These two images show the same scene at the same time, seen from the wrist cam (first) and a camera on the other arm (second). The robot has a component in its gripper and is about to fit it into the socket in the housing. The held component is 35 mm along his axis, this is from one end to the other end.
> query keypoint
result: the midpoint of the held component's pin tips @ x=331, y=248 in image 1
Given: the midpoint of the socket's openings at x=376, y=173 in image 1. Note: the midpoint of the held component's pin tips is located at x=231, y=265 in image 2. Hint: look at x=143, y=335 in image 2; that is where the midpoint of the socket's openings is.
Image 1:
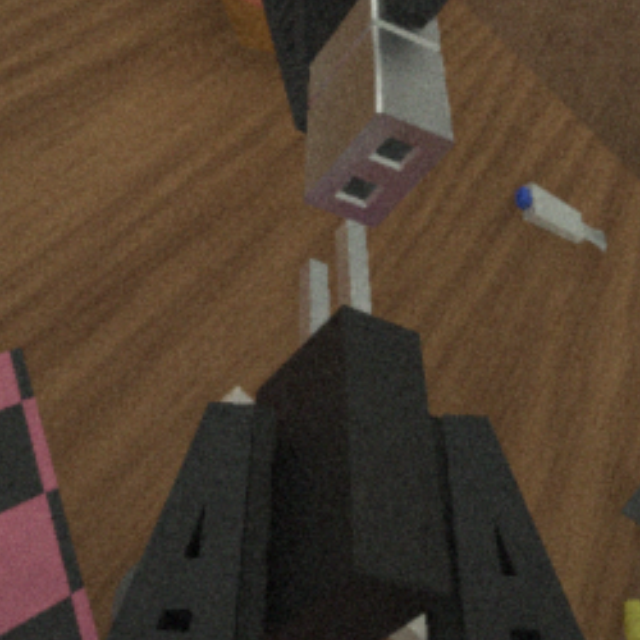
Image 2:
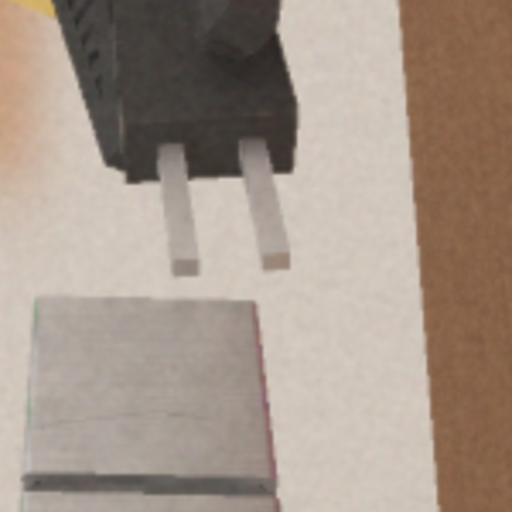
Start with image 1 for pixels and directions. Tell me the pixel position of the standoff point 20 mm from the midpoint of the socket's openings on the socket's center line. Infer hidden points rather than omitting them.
x=383, y=341

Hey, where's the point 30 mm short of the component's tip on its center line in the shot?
x=341, y=553

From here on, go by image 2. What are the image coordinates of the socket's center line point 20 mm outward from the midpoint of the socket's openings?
x=139, y=151

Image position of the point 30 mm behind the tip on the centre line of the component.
x=190, y=33

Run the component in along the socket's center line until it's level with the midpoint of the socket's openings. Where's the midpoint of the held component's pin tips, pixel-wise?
x=237, y=325

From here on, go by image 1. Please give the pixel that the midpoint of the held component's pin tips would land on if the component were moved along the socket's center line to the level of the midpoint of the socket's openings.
x=332, y=204

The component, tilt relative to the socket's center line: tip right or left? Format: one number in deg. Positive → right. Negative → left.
-2

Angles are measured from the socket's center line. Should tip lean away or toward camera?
toward

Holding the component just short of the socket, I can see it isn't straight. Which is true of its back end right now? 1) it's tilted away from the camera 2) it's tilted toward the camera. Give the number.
2

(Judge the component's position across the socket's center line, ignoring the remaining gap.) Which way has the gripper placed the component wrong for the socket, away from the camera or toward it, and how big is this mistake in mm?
Away from the camera, 6 mm.

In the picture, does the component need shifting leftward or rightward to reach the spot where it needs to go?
It needs shifting rightward.

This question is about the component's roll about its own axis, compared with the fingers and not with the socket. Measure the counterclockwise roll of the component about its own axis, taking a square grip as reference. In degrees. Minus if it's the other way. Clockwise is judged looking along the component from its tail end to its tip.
-29

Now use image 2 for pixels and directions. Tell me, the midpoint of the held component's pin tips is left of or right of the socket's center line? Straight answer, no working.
right
